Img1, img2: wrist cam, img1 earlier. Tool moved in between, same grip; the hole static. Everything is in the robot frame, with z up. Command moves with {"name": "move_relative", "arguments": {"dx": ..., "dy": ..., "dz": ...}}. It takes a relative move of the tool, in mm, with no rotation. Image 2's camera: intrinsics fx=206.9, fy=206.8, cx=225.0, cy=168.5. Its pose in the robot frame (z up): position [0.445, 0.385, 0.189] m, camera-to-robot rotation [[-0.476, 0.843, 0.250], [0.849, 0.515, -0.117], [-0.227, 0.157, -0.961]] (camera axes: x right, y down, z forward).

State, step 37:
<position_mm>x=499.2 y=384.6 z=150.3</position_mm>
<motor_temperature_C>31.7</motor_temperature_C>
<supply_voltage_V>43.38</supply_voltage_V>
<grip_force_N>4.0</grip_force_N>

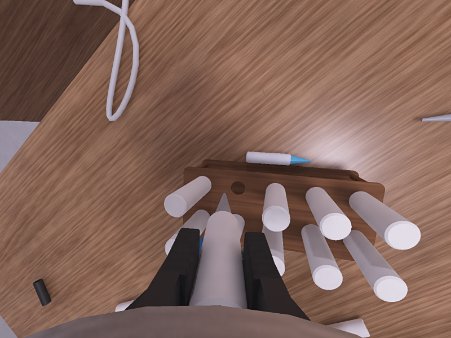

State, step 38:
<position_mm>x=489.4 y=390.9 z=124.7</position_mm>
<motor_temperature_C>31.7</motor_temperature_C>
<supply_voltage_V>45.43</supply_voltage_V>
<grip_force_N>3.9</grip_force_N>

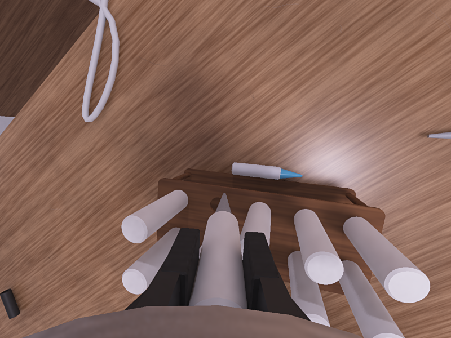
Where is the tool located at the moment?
x=489.4 y=390.9 z=124.7
